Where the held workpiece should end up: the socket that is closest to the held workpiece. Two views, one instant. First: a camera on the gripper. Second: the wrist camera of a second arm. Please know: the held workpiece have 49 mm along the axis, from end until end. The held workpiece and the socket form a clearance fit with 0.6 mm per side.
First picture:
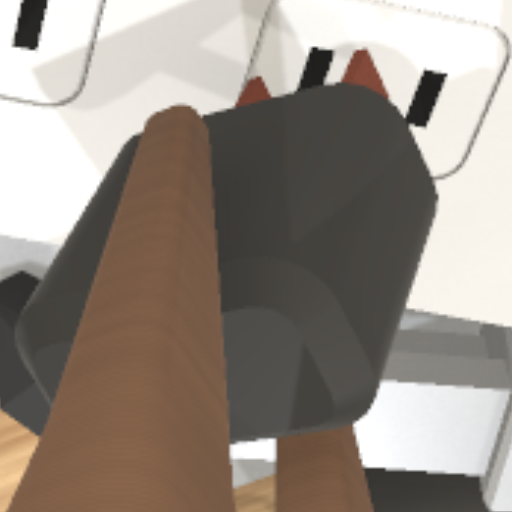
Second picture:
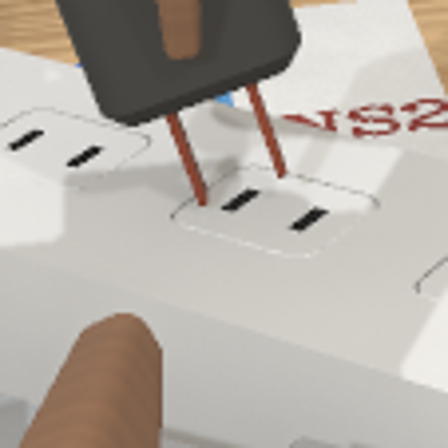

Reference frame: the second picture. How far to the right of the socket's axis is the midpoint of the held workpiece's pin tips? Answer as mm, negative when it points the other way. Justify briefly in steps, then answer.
Tip at [243, 185], socket at [274, 209]
Gap along the axis ≈ 2.3 mm
Pushed straight in, it lands at [244, 199]
Its miss has a component of 29.1 px to the left
Scale that way ≈ 6.55 px/mm
Offset = 29.1 / 6.55 = 4.4 mm
Answer: -4.4
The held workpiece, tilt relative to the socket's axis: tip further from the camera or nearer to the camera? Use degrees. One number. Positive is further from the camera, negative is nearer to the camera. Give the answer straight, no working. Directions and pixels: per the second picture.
-9
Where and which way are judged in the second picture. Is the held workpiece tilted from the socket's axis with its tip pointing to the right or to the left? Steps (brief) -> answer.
Tip at [243, 185]
20 mm back along its center line: [197, 63]
If it were straight, that would be at [233, 63]
The difference has a component of 35.7 px to the left
At about 6.76 px/mm, that's 35.7 / 6.76 = 5.3 mm
Its rear end leans asin(5.3 / 20) = 15° that way, so its tip points to the right
Answer: Right
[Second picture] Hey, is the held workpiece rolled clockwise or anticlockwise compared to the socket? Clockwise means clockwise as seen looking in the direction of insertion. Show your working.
Across its tip, its midline runs from [199, 201] to [287, 170]
Matched to the socket, that would run from [209, 188] to [278, 183]
So it's rolled about 40° anticlockwise
Answer: Anticlockwise
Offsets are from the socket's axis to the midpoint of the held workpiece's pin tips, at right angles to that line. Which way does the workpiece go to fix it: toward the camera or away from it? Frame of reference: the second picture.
Toward the camera, 4.1 mm.
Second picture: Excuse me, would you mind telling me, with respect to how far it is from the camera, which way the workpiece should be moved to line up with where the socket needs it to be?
Nearer the camera
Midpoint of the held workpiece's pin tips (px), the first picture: [319, 86]
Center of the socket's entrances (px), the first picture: [369, 87]
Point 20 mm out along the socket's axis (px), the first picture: [387, 203]
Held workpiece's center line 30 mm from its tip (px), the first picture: [241, 252]
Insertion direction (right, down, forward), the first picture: [0.00, -0.60, 0.80]
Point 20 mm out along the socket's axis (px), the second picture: [265, 87]
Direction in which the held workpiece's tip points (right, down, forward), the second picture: [0.34, 0.83, 0.44]
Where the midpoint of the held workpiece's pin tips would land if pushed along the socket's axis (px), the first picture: [318, 73]
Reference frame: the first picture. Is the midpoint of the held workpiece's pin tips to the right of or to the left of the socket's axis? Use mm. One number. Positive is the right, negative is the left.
-5.4
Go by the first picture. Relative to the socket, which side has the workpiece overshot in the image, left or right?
Left
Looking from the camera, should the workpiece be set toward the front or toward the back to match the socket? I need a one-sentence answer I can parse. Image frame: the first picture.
It should be set toward the back.
